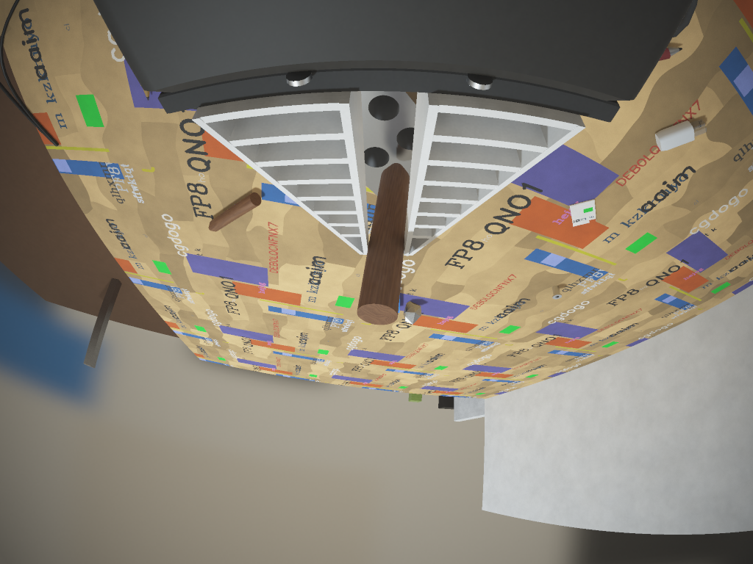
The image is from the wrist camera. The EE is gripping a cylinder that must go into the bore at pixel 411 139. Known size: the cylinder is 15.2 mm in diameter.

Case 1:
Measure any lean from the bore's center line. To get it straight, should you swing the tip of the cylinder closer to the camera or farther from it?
closer

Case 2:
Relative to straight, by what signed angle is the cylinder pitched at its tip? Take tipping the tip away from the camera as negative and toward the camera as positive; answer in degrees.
-8°

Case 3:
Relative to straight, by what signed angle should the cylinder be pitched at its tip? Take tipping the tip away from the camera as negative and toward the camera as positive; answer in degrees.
+8°

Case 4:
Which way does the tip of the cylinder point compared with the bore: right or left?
Right

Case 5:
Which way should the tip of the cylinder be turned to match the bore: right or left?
Left

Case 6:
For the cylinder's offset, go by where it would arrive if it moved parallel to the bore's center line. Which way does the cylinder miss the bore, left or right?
left

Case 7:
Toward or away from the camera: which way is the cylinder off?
Away from the camera
